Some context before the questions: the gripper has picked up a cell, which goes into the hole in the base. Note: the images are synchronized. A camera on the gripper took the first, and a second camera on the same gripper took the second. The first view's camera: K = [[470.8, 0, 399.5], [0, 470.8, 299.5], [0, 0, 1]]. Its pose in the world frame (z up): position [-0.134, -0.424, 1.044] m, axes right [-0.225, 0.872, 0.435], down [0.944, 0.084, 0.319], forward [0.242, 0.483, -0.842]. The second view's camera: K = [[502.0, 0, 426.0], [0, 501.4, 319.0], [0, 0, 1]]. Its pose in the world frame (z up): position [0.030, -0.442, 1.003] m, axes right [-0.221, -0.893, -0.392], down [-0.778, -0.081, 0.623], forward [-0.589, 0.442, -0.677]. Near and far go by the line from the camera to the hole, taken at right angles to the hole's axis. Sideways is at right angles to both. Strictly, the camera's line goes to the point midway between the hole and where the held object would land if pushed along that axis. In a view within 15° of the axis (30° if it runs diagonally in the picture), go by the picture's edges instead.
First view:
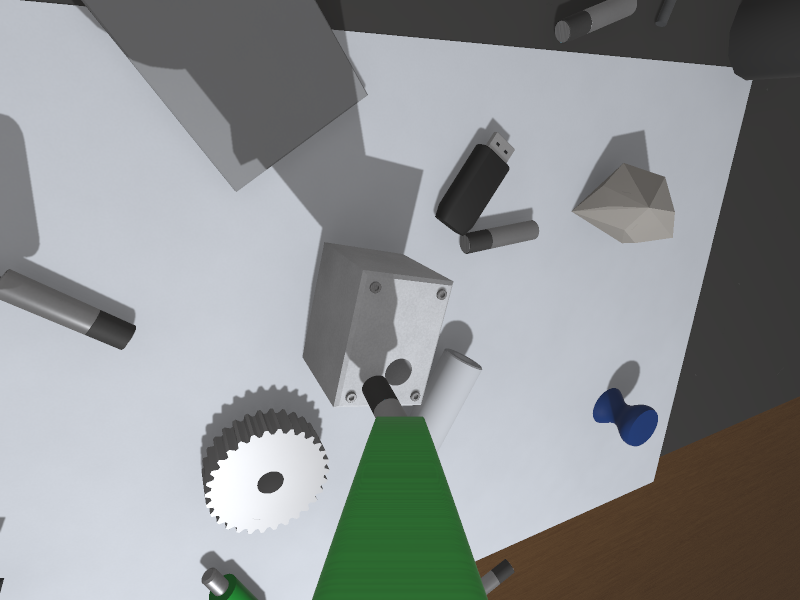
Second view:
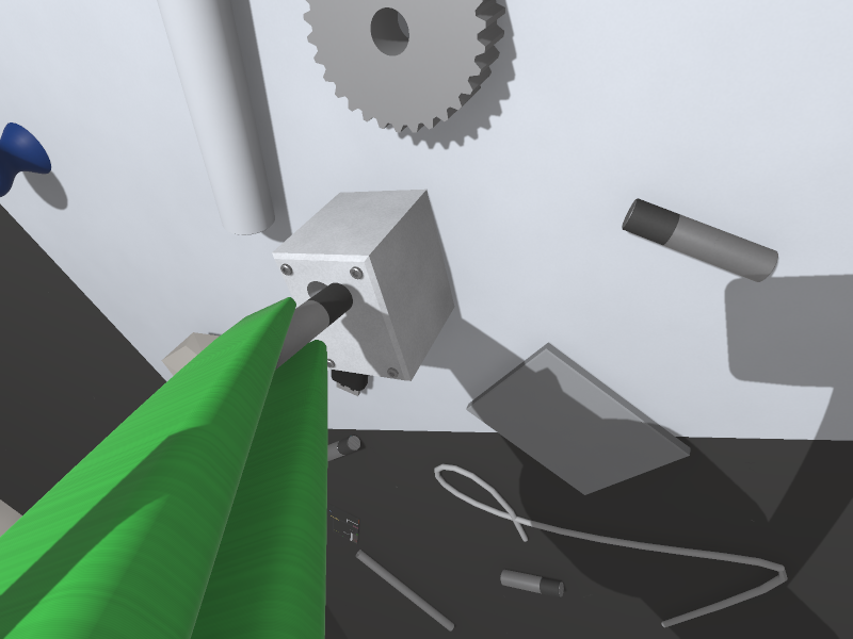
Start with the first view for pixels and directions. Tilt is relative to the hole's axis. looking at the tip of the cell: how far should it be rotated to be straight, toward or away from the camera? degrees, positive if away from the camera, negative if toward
+7°

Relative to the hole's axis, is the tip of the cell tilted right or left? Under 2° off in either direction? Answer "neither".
right
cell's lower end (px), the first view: (374, 385)
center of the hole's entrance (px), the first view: (398, 372)
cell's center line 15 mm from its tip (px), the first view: (388, 411)
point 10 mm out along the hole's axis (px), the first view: (409, 383)
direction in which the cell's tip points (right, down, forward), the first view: [-0.38, -0.49, 0.78]
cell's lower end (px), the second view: (340, 296)
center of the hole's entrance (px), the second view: (321, 295)
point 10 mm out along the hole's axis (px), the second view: (306, 312)
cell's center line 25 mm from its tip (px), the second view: (292, 332)
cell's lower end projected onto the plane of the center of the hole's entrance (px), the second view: (346, 288)
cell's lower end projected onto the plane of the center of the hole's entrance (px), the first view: (369, 380)
